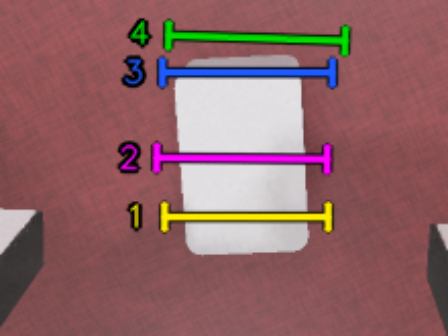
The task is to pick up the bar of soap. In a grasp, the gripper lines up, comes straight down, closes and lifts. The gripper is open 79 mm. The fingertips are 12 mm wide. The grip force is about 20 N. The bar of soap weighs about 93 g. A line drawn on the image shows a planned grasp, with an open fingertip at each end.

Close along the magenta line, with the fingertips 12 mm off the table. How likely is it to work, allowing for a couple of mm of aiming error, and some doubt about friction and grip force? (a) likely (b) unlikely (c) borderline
a
